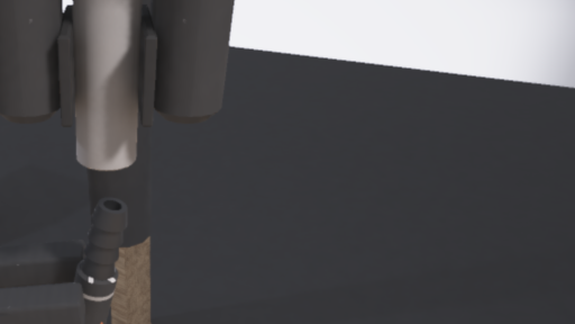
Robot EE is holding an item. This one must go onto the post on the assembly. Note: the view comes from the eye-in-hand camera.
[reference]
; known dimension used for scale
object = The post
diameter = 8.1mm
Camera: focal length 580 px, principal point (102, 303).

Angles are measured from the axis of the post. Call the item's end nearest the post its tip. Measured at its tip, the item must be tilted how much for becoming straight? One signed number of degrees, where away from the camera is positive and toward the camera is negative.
+2°
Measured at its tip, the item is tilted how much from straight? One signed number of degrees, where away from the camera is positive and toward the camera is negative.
-2°
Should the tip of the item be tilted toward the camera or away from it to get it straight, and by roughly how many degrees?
Away from the camera, 2°
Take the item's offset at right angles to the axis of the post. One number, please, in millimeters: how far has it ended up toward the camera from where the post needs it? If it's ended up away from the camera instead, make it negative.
+5.4 mm
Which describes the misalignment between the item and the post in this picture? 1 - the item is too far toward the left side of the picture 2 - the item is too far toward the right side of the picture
1
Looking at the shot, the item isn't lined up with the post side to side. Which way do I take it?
Right
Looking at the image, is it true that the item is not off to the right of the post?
Yes
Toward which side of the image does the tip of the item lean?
Right
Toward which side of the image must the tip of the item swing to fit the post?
Left
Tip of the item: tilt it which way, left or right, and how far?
11° to the left
